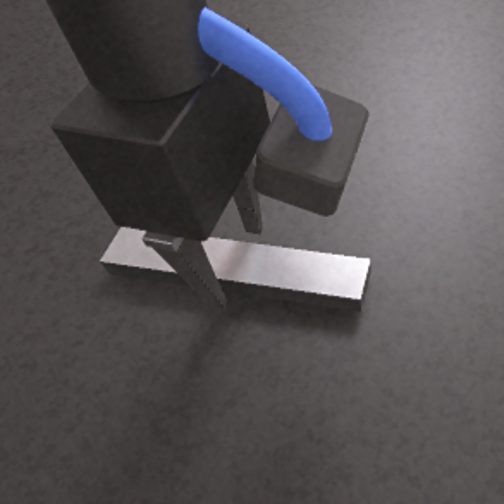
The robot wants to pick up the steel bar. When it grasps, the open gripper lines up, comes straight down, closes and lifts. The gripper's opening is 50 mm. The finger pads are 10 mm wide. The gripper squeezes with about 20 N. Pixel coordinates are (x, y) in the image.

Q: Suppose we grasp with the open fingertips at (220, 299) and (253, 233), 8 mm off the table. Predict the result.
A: It's held firmly, and lifts cleanly.
